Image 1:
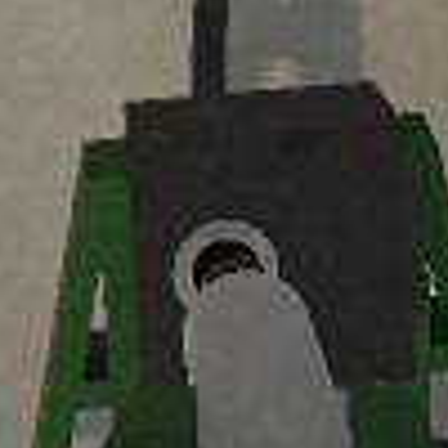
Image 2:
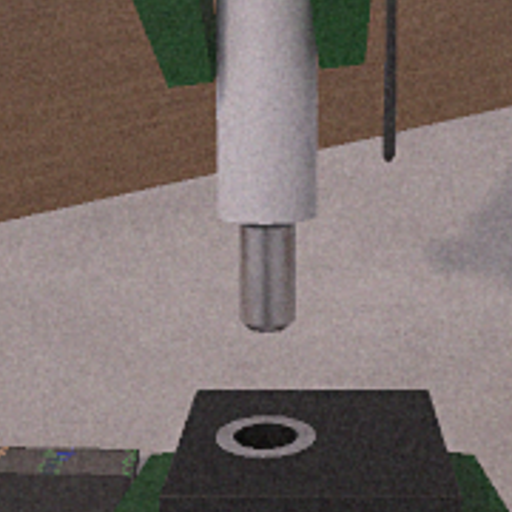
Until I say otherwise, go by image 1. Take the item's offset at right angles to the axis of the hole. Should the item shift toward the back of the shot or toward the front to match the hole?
Toward the back
